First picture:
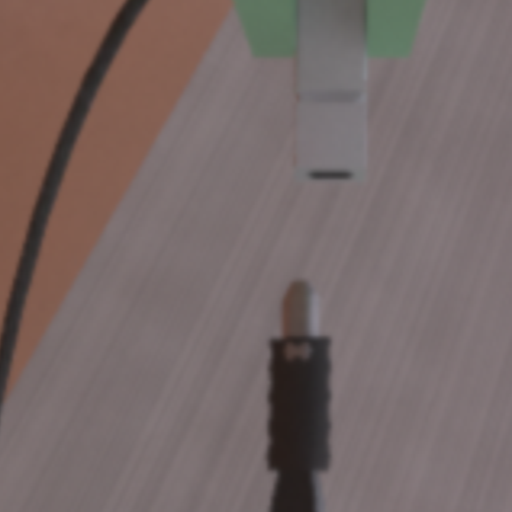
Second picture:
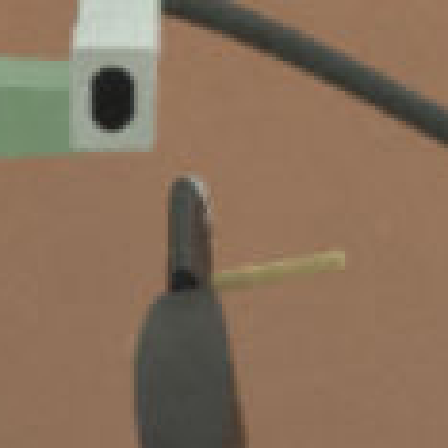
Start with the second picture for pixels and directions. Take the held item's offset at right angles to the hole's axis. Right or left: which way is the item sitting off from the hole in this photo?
right
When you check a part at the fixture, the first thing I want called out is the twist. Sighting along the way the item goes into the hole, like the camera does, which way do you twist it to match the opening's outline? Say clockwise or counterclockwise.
clockwise
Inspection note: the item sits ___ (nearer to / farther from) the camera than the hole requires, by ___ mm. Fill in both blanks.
Farther from, 2.9 mm
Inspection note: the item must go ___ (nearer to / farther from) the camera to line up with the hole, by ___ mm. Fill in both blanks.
Nearer to, 2.9 mm
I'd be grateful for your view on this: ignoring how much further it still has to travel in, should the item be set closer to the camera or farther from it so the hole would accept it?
closer
